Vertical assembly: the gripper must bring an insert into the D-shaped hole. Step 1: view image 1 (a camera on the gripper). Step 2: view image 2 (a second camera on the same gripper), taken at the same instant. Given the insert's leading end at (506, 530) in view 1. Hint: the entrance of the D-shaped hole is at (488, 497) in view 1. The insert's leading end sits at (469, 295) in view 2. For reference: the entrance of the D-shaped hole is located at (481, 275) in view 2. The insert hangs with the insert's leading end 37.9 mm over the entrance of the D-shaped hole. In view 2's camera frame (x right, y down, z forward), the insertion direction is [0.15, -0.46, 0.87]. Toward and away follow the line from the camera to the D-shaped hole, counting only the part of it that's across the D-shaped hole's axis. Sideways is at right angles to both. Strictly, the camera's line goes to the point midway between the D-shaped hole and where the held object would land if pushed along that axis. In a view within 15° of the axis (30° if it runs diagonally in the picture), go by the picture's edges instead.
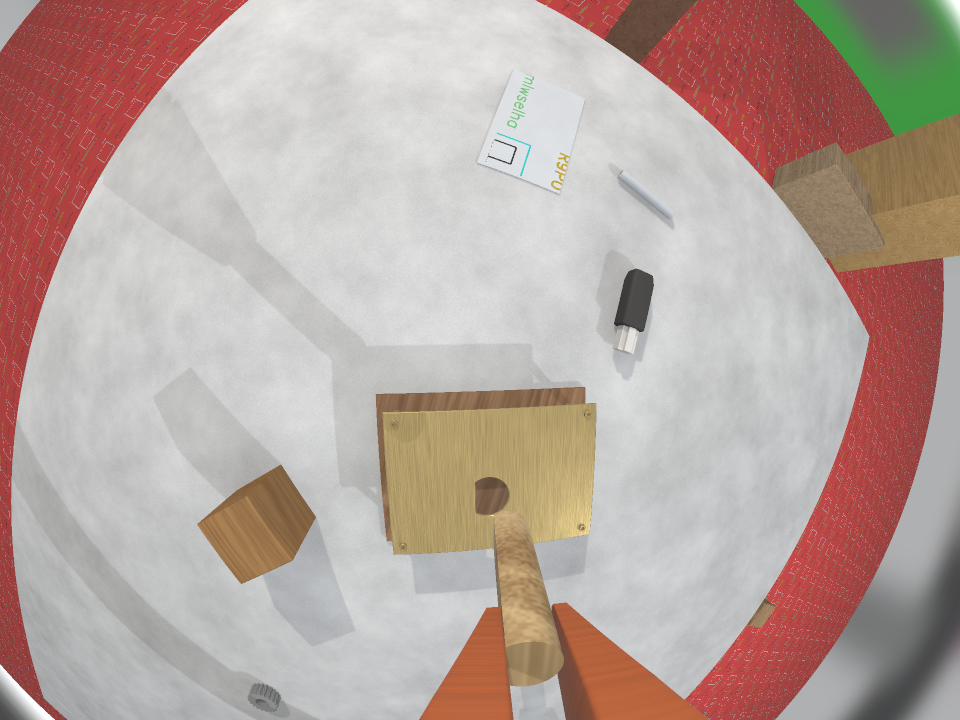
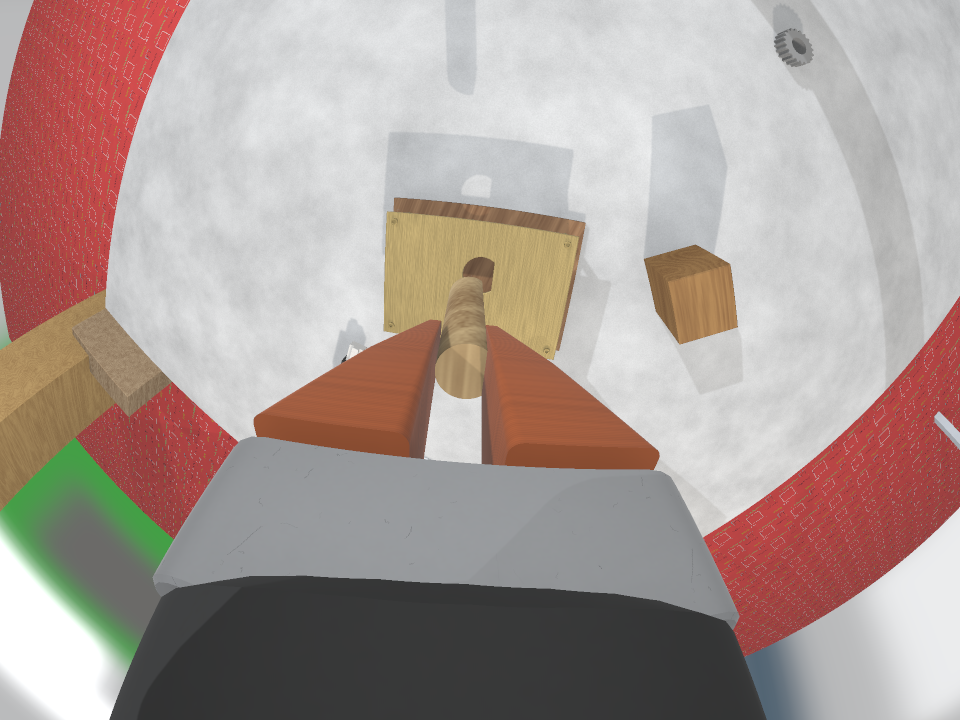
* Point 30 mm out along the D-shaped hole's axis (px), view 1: (501, 521)
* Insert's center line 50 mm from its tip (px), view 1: (517, 605)
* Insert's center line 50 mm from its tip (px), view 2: (467, 337)
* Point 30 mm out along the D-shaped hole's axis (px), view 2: (472, 291)
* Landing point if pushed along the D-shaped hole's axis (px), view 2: (480, 275)
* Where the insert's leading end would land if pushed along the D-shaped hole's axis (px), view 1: (489, 497)
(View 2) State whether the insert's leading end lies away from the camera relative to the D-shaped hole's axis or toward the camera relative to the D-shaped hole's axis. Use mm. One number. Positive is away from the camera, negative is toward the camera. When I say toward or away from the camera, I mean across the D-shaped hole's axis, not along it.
-0.1
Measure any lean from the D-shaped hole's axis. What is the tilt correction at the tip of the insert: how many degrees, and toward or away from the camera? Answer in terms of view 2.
5° toward the camera
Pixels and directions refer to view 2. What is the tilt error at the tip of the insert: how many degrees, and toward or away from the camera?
5° away from the camera
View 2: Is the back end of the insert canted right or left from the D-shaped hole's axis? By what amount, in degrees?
Right, 8°
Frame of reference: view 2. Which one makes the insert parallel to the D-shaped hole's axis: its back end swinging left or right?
Left
